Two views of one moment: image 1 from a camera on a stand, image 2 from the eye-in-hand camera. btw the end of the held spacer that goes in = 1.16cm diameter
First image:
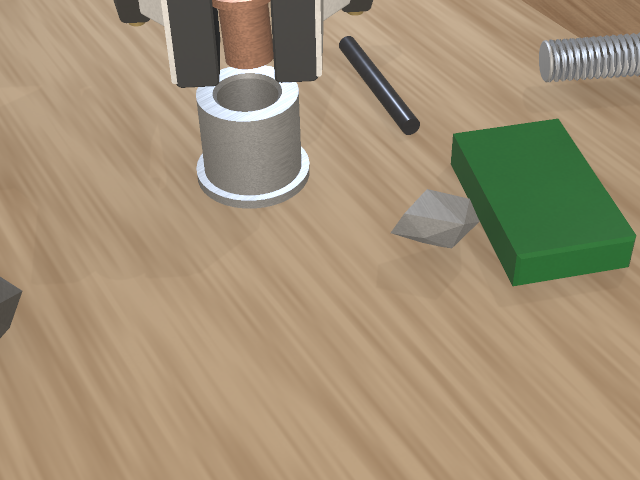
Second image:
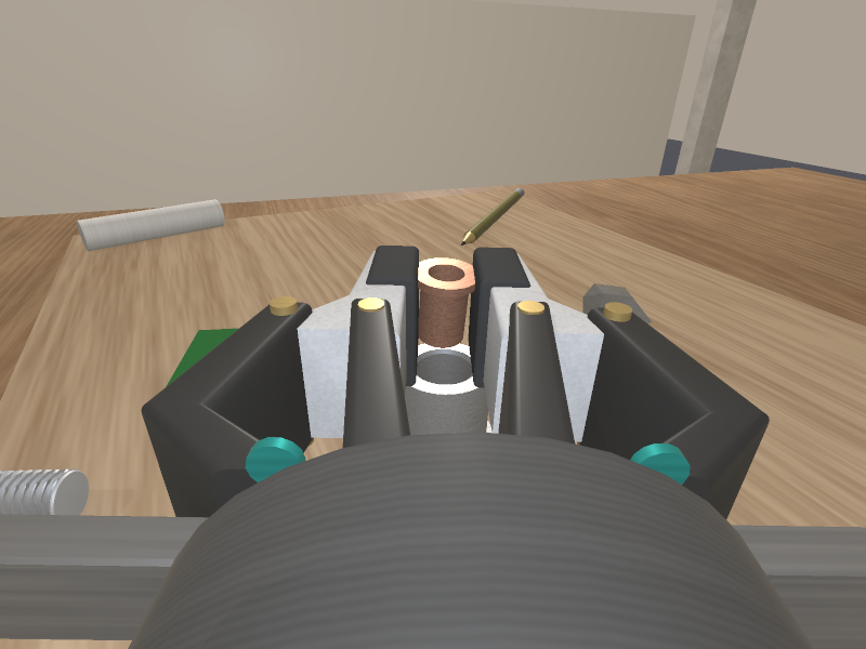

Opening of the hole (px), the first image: [247, 91]
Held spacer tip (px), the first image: [249, 57]
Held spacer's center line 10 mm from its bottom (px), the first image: [244, 18]
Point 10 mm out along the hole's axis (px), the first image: [244, 56]
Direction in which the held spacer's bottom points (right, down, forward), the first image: [0.08, 0.80, 0.59]
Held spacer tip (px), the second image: [440, 334]
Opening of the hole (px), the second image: [444, 365]
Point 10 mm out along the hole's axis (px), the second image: [445, 332]
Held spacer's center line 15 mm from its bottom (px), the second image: [445, 282]
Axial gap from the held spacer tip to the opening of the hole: 9.4 mm
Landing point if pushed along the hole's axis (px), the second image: [439, 365]
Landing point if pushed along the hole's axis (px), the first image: [252, 91]
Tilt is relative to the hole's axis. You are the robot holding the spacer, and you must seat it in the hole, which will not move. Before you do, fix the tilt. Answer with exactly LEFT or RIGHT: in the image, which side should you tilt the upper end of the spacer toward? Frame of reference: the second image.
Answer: LEFT
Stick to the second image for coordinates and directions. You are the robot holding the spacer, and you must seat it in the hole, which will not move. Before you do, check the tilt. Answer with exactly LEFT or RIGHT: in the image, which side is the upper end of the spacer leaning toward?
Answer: RIGHT
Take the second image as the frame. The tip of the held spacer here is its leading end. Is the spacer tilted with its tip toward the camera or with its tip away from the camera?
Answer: It's tilted 5.2° with its tip away from the camera.
